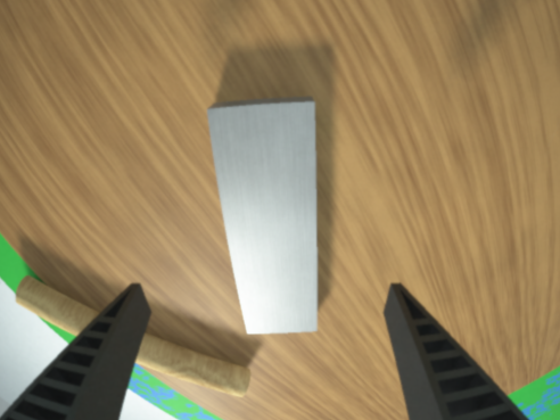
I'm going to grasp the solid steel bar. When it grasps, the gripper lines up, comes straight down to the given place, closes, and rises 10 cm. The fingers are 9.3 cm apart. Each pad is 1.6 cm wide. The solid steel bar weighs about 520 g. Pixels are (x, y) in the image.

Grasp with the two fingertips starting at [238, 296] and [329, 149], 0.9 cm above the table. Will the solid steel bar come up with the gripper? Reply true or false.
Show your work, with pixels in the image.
Way in: a finger hits the solid steel bar at [240, 302].
Answer: false
